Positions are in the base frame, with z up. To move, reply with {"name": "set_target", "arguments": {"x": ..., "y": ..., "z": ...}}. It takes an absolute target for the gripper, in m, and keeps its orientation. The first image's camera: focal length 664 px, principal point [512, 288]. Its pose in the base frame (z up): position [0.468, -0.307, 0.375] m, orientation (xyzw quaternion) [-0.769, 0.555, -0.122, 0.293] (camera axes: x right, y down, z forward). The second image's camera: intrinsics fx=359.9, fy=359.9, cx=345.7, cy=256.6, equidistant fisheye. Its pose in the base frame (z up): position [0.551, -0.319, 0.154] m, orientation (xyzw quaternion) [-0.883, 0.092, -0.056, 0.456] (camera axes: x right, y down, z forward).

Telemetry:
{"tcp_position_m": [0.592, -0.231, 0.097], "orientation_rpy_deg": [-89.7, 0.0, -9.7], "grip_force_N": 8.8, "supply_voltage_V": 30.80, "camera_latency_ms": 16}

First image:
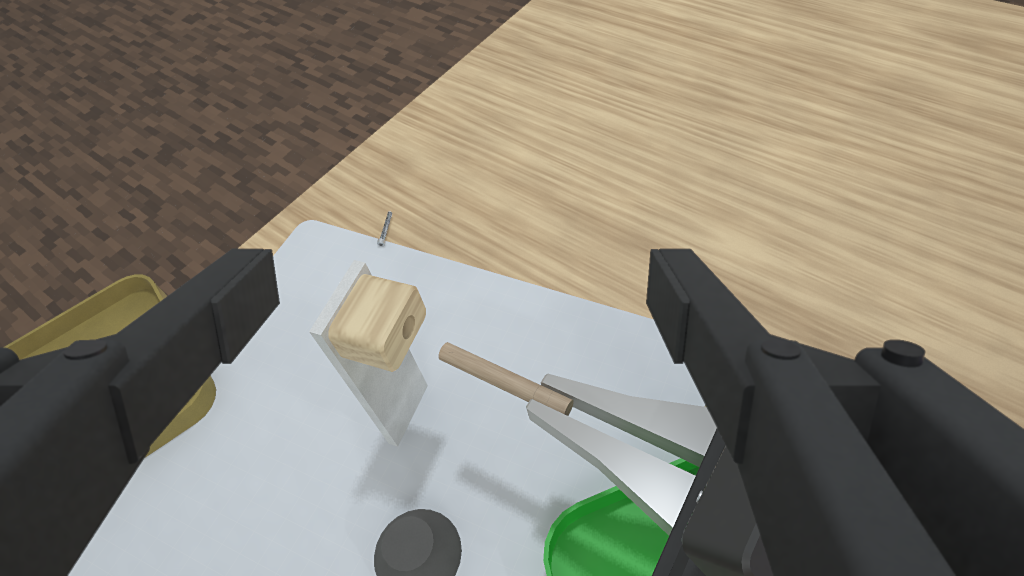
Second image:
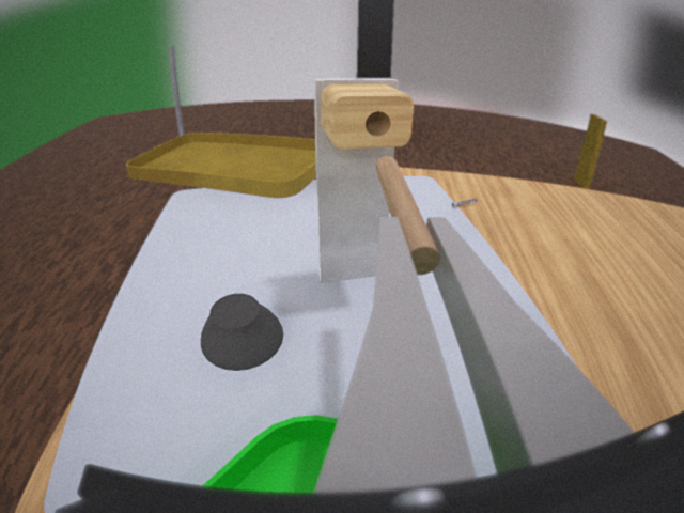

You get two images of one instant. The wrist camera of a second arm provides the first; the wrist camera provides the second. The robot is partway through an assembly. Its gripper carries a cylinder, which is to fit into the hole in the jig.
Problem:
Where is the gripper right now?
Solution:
[0.592, -0.231, 0.097]
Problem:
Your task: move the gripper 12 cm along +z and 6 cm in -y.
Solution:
{"name": "set_target", "arguments": {"x": 0.592, "y": -0.291, "z": 0.217}}
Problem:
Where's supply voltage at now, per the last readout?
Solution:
30.80 V
